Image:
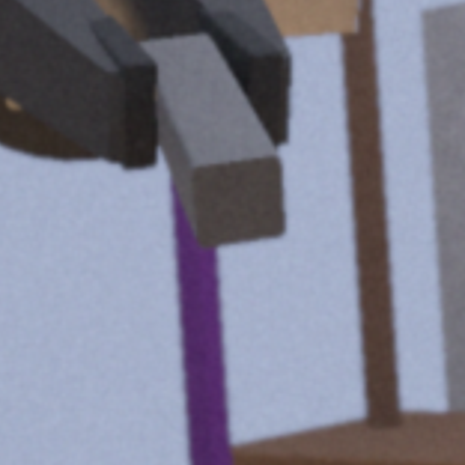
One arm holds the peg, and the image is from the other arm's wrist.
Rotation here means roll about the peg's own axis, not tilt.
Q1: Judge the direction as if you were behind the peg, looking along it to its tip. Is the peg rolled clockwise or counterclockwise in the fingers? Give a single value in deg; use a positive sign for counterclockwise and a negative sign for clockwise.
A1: -6
